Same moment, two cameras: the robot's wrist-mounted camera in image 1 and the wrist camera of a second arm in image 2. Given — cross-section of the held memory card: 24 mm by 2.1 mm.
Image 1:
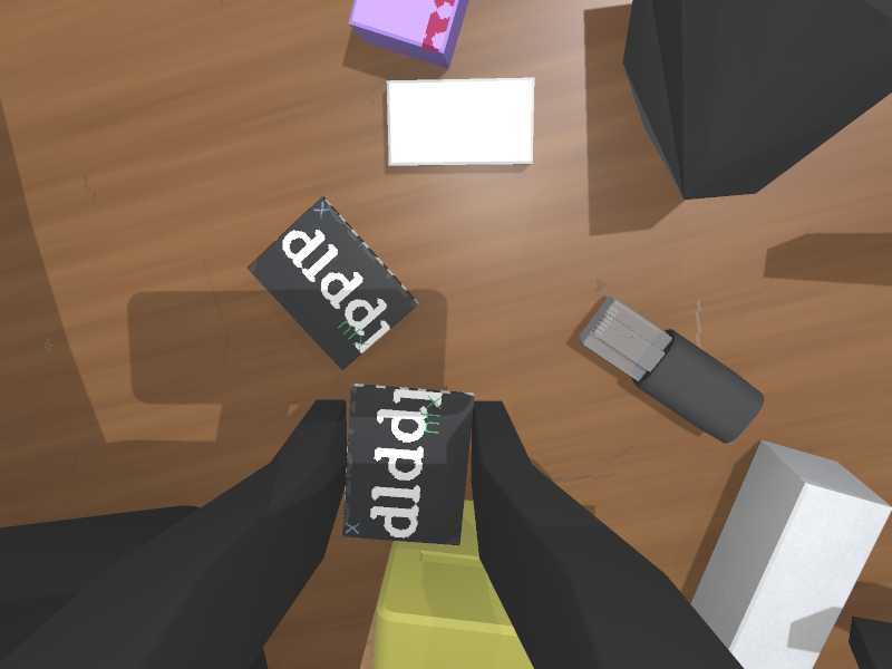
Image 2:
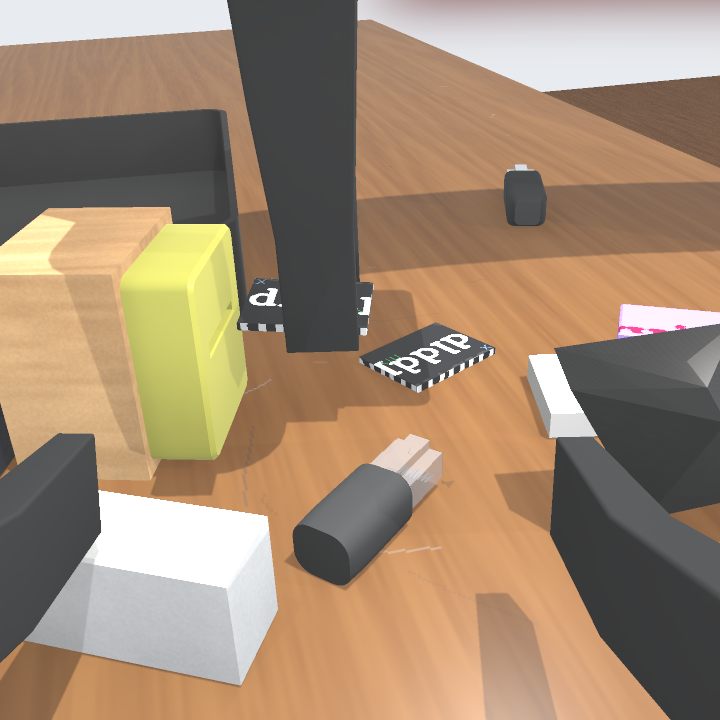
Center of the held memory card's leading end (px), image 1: x=401, y=539
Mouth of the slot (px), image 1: x=483, y=562
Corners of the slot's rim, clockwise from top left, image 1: x=422, y=551, x=544, y=565, x=545, y=573, x=421, y=559
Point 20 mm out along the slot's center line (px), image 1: x=492, y=471
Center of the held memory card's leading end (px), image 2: x=246, y=303
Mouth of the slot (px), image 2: x=222, y=326
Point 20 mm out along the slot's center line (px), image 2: x=305, y=326
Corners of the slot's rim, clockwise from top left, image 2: x=232, y=298, x=234, y=309, x=210, y=355, x=209, y=344
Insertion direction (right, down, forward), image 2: [-1.00, -0.01, 0.09]
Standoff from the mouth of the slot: 2.2 mm
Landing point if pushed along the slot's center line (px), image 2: x=238, y=302
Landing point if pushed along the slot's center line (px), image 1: x=400, y=548

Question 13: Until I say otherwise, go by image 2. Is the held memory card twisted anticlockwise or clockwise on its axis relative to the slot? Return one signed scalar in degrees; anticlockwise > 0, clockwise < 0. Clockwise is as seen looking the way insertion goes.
+4

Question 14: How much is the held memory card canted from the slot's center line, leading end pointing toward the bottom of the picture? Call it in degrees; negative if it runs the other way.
-2

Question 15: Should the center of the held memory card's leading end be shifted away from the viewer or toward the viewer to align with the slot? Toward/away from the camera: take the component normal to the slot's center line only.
Toward
